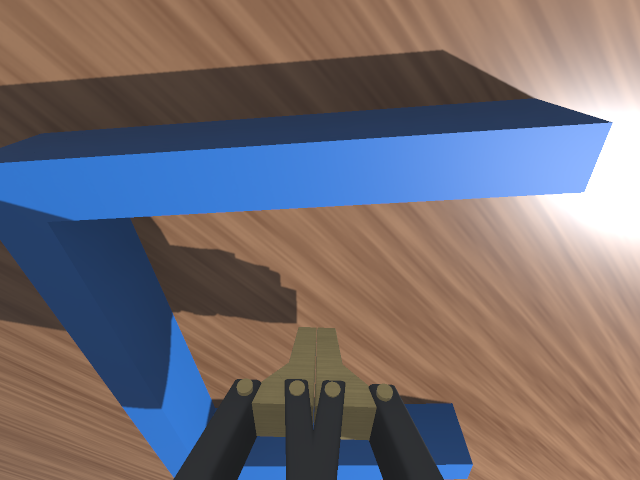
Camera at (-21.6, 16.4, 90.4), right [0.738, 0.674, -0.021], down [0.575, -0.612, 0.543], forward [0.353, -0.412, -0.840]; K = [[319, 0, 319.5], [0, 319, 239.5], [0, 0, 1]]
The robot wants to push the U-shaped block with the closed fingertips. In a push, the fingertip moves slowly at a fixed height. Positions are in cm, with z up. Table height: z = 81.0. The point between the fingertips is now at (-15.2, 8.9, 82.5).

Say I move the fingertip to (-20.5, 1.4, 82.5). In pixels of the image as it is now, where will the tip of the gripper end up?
(99, 372)

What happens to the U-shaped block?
It slides along with almost no turn.

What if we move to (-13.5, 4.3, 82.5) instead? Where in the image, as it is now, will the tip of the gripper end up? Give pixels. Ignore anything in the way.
(275, 410)

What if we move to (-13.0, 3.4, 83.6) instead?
(269, 447)

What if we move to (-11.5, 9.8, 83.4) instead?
(402, 397)
